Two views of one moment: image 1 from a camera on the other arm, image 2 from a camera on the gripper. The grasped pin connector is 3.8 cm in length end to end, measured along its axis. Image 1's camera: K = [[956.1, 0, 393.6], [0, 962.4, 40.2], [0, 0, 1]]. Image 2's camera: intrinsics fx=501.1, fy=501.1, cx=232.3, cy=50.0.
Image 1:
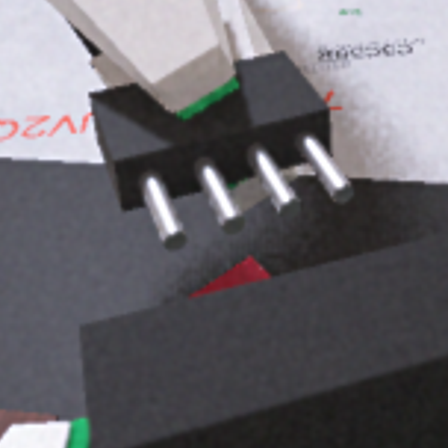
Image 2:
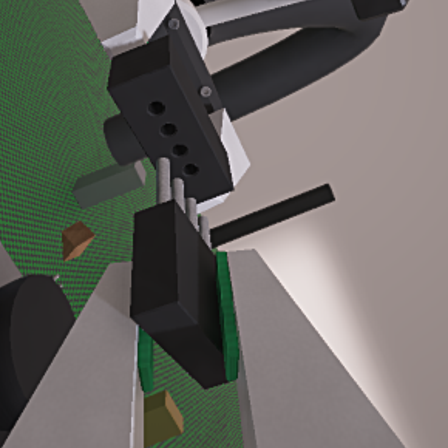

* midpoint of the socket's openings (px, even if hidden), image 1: (311, 321)
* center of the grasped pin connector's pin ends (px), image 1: (262, 216)
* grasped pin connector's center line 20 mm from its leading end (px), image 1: (221, 144)
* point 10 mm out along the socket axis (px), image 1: (291, 267)
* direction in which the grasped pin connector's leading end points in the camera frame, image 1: [0.43, 0.40, -0.81]
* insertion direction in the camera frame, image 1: [0.34, 0.46, -0.82]
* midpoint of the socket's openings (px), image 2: (173, 140)
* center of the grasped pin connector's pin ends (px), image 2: (183, 192)
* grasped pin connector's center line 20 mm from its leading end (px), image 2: (187, 265)
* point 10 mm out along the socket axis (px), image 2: (174, 164)
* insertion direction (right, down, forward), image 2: [-0.13, -0.46, 0.88]
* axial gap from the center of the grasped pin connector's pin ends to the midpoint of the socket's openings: 20 mm
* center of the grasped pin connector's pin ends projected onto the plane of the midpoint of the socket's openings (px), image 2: (180, 143)
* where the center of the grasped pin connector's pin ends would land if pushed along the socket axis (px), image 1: (298, 316)
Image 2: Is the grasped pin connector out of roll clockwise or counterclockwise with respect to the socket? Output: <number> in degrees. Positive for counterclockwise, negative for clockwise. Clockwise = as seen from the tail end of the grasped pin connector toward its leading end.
1
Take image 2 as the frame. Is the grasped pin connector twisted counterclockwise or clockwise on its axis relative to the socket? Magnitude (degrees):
1 deg counterclockwise
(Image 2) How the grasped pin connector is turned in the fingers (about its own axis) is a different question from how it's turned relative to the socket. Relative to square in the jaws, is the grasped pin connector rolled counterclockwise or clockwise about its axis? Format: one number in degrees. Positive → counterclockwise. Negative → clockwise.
22
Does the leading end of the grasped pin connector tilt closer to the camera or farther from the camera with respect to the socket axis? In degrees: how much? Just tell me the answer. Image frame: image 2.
6 deg closer
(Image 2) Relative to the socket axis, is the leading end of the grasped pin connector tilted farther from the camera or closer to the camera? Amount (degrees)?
6 deg closer
